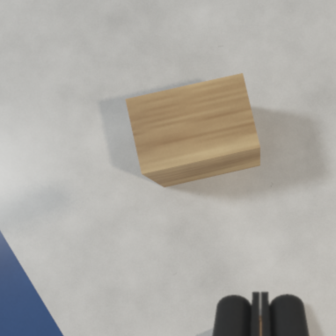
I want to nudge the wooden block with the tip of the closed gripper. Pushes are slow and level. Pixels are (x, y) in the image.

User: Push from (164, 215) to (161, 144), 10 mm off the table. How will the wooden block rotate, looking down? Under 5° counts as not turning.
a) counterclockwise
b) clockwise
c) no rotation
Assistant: b
